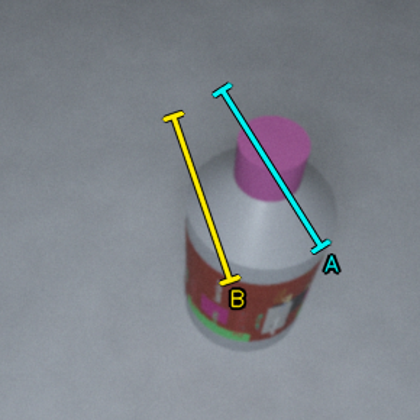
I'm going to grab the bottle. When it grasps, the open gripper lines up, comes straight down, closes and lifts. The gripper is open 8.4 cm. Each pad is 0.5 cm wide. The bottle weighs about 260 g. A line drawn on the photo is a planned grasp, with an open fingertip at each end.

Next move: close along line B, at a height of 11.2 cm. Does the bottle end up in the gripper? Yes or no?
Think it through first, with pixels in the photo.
Open fingertips: [173, 116] and [229, 280]
Way in: clear.
Between the pads: nothing. They close 1.3 cm to the side of it.
Answer: No
